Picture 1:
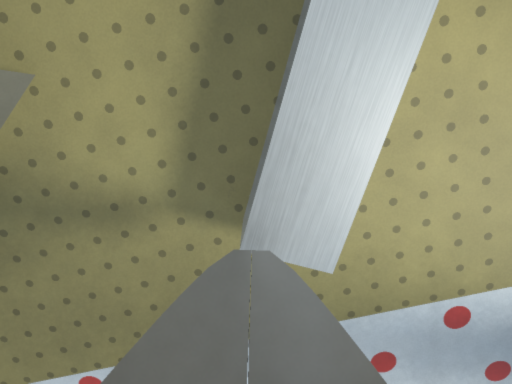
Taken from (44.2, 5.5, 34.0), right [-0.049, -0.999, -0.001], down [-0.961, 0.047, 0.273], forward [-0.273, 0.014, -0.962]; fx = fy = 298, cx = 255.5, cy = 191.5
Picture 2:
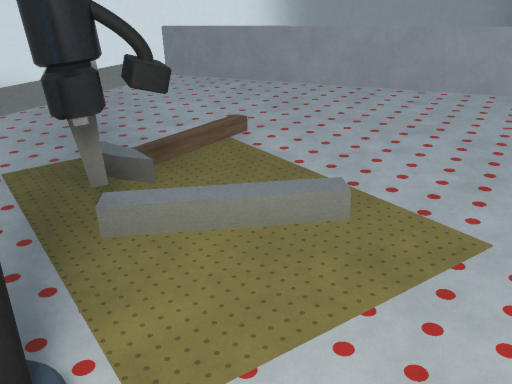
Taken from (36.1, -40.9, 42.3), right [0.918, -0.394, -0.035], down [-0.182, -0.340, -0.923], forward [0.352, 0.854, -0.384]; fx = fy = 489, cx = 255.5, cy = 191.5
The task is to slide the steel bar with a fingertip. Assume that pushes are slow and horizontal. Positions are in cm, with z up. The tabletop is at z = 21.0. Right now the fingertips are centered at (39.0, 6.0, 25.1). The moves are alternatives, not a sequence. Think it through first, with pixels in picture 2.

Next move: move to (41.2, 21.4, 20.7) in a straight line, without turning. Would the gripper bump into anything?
Path of the gripper's tip: (100, 185) to (108, 174)
Height above the table: 4.1 cm to -0.3 cm
After 12.3 cm, a finger hits the hammer at (109, 154).
Answer: Yes.

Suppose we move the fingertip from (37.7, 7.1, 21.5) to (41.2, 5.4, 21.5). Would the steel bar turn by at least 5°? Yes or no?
Center of mass: (225, 206)
Path: (90, 217) to (129, 217)
Looking along the push, its line passes 0.1 cm left of the center of mass.
That leaves almost no lever to turn it.
Answer: No

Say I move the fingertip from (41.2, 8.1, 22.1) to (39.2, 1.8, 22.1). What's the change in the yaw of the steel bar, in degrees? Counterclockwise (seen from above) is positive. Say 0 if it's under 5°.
Center of mass: (225, 206)
Path: (124, 201) to (112, 230)
Looking along the push, its line passes 10.6 cm right of the center of mass.
Pushing on the right turns it counterclockwise.
Answer: 22

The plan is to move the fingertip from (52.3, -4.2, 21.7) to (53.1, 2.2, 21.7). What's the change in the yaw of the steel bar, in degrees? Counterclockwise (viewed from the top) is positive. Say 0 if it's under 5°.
Center of mass: (225, 206)
Path: (268, 231) to (250, 203)
Looking along the push, its line passes 2.9 cm right of the center of mass.
Pushing on the right turns it counterclockwise.
Answer: 26

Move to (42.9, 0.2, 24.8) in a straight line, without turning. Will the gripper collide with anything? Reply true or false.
Path of the gripper's tip: (100, 185) to (152, 201)
Height above the table: 4.1 cm to 3.8 cm
Nothing is in the way.
Answer: false
